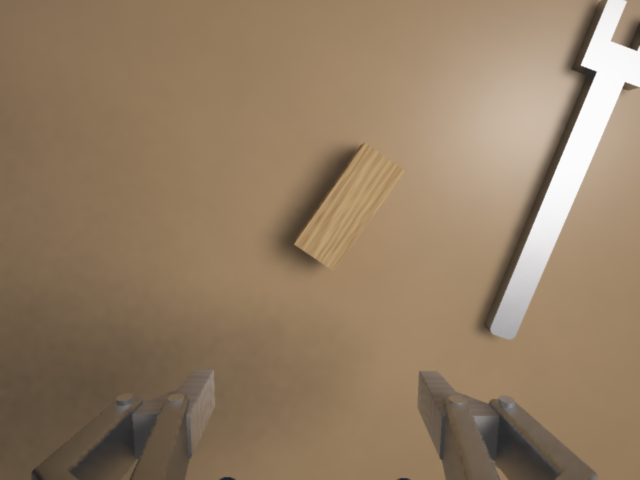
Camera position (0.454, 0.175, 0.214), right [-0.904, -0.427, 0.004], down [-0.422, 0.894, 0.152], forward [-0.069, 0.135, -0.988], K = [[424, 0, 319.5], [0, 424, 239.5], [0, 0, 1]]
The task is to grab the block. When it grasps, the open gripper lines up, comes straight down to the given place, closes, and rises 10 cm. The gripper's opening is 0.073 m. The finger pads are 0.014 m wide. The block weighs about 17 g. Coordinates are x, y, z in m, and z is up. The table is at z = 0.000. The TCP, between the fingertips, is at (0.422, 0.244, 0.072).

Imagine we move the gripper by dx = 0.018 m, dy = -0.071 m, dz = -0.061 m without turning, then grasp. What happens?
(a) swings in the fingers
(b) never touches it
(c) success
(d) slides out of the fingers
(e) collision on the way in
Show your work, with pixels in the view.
Open fingertips: (268, 182) and (421, 184)
Their height above the table: 0.011 m
Way in: clear.
The fingers overlap it by 0.011 m from their tips.
Width at the pads: 0.031 m
Once gripped, the pads press on it head-on.
Weight: about 17 g
Center of mass: (347, 206), 0.014 m horizontally from the middle of where it's gripped
The pads can hold that.
Answer: c
